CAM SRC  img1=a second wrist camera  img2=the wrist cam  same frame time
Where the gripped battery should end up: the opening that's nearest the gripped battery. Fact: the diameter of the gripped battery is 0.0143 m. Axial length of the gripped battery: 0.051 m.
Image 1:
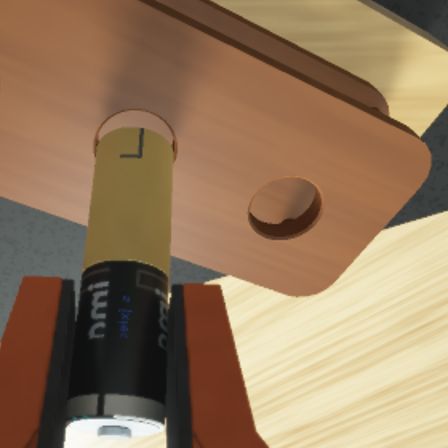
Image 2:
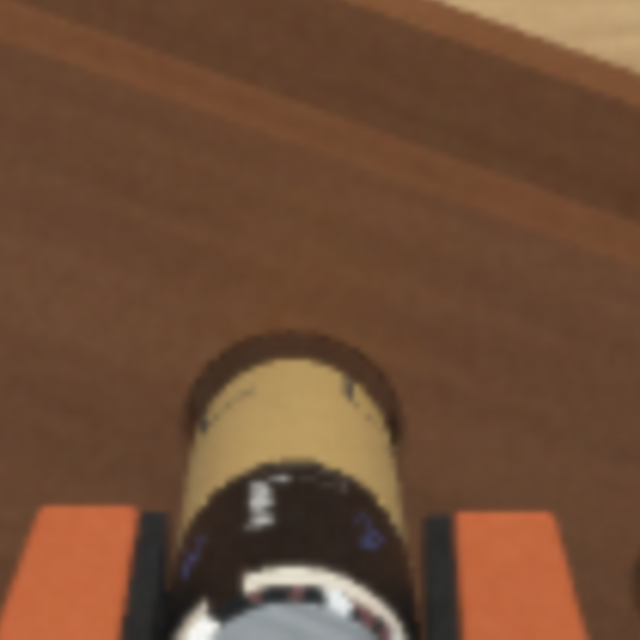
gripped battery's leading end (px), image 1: (135, 152)
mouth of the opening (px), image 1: (135, 149)
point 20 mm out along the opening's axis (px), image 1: (134, 207)
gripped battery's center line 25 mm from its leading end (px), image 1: (126, 271)
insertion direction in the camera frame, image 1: [-0.02, -0.65, 0.76]
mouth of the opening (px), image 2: (292, 435)
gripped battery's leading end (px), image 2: (291, 470)
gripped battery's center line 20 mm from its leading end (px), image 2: (291, 559)
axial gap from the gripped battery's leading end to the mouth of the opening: 2.6 mm
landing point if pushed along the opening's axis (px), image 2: (293, 445)
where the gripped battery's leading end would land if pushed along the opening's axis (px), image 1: (135, 145)
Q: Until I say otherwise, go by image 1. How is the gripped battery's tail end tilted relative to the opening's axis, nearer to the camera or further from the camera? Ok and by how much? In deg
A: 22.6° further
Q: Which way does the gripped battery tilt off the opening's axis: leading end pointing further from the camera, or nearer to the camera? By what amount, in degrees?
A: 22.6° nearer
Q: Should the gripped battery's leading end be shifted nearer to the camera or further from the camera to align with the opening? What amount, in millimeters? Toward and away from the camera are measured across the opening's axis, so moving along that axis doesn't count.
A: 0.7 mm further
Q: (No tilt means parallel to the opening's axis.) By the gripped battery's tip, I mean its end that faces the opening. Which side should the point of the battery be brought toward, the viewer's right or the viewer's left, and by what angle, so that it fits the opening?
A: The viewer's left, 2.1°
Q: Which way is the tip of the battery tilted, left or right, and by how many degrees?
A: Right, 2.1 degrees
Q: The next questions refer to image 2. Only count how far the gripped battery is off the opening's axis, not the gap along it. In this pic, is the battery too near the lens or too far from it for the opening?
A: Too far
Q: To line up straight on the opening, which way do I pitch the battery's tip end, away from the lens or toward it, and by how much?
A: Toward the lens, 22.6°
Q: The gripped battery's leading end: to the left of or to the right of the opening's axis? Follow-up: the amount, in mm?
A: 0.1 mm right
